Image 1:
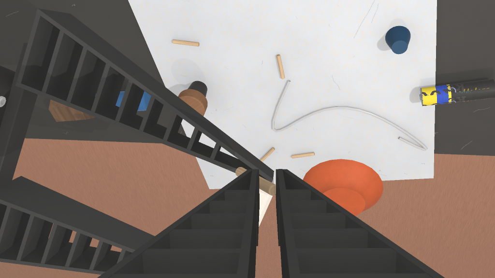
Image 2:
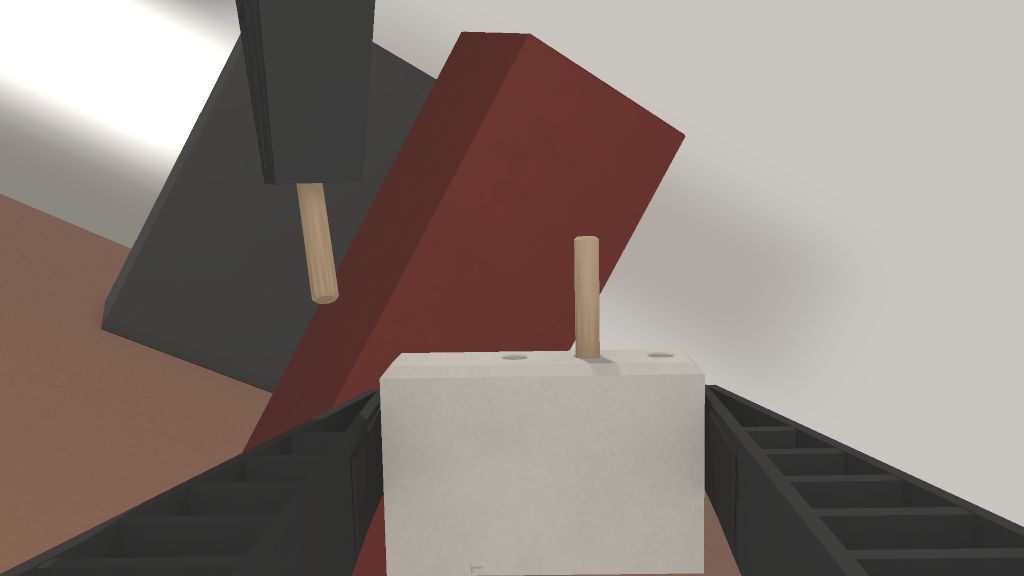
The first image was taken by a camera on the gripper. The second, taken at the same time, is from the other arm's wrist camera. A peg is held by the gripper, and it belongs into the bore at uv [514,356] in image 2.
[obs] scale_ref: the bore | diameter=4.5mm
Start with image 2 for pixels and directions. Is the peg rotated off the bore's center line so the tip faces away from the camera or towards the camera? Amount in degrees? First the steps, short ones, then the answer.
If it were straight, the peg would be seen about 83° from end-on
It's seen about 113° from end-on
Its rear end leans 113 - 83 = 30° away from the camera, so its tip points towards the camera
So: towards, 30°
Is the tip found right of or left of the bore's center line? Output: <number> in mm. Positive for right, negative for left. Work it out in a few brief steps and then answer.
Tip at (325, 299), bore at (514, 356)
Gap along the axis ≈ 12.0 mm
Pushed straight in, it lands at (329, 374)
Its miss has a component of 186.1 px left
Scale that way ≈ 6.07 px/mm
Offset = 186.1 / 6.07 = 30.7 mm
So: -30.7
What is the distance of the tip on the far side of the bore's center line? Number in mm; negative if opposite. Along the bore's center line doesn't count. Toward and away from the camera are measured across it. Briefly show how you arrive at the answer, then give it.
Image 2: tip at (325, 299), bore at (514, 356)
Image 1: tip at (239, 171), bore at (242, 230)
Let g be the gap along the axis, d the offset away from image 2's camera, and s the offset to the right in image 2
s ≈ -30.7 mm
In image 2 it looks 9.6 mm out along the axis: 0.98 g + 0.19 d + 0.02 s = 9.6
In image 1 it looks -4.1 mm across the axis (right is positive): 0.99 d - 0.14 s = -4.1
Solving: g = 12.1 mm, d = -8.5 mm
So: -8.5
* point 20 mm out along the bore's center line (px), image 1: (239, 251)
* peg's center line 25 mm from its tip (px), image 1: (270, 188)
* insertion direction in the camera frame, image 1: [0.03, -0.22, 0.98]
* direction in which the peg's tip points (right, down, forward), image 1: [-0.48, -0.18, 0.86]
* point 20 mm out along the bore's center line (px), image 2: (512, 241)
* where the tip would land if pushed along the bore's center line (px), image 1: (241, 163)
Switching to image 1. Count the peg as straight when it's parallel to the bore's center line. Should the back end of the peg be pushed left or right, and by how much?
Left, 30°
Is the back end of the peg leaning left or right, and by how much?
Right, 30°
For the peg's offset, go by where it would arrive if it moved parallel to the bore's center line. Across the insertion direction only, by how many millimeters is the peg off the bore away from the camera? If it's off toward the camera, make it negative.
-31.4 mm
